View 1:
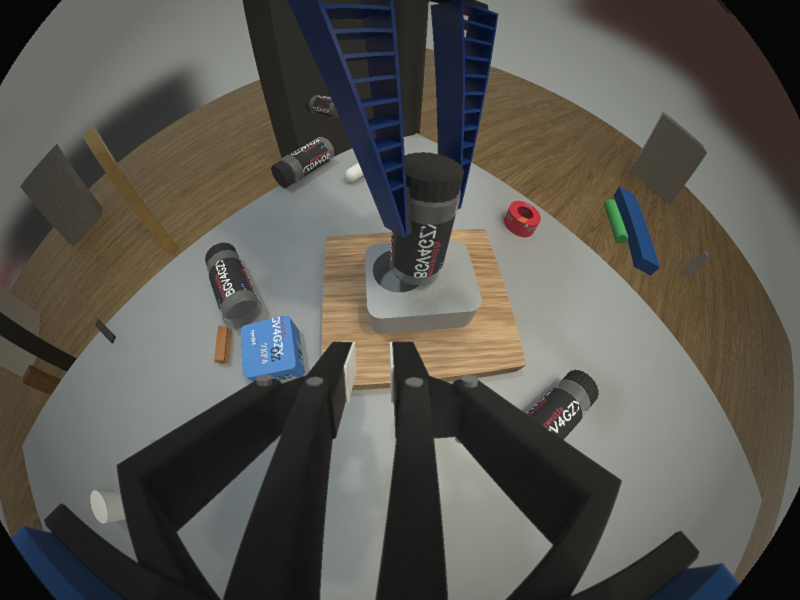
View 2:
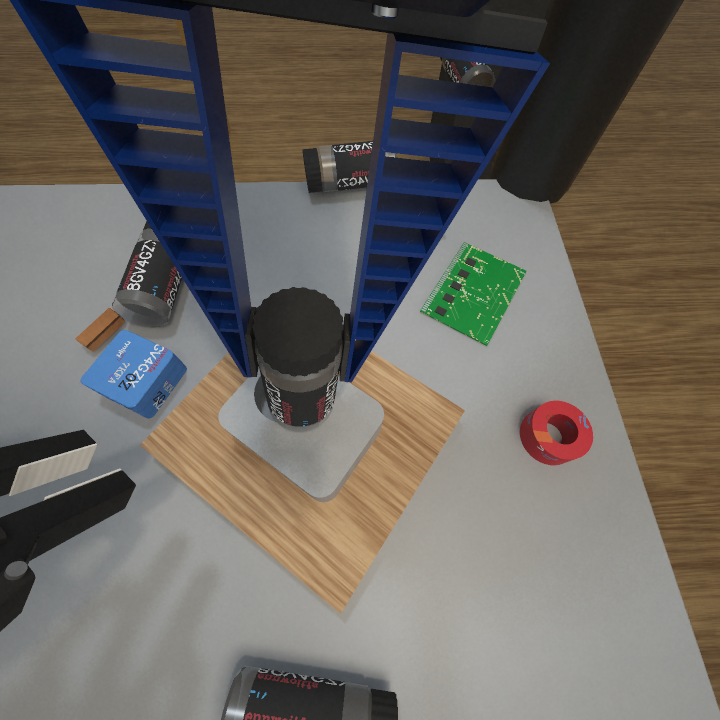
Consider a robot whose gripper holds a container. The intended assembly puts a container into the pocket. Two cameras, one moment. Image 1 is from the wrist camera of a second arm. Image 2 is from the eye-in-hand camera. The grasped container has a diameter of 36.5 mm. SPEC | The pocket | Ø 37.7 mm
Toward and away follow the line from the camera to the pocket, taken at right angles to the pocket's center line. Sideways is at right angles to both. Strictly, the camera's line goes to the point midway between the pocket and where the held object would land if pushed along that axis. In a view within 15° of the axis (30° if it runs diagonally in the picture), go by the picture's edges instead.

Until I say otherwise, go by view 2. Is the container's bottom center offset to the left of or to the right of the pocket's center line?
right

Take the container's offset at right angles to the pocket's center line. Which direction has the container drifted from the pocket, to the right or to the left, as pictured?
It has drifted to the right.

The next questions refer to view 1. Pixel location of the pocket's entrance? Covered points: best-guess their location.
(399,269)

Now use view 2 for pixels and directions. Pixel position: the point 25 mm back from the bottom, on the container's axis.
(300,382)

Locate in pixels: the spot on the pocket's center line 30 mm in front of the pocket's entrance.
(278,370)

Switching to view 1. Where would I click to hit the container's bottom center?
(415,266)

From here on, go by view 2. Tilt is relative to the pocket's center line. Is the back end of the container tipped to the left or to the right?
right

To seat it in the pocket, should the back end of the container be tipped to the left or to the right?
left

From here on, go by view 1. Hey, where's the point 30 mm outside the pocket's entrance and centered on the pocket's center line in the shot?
(400,242)

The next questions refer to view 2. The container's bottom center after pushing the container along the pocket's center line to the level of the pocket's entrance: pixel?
(302,403)

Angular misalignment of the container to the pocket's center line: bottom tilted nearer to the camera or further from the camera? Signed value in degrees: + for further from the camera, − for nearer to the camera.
-1

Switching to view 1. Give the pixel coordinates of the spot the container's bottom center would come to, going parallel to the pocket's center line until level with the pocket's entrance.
(415,269)

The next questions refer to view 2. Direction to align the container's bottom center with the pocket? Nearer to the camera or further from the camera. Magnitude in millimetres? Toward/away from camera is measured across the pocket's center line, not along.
10.4 mm further

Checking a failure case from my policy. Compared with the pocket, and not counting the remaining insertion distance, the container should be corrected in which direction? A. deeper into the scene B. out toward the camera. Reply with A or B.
A

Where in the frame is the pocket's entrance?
(287,391)

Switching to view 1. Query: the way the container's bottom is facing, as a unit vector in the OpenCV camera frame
[-0.04, 0.57, 0.82]

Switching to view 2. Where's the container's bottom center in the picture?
(301,401)

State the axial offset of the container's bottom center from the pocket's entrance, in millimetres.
3.6

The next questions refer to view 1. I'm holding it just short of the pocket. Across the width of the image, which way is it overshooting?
To the right.
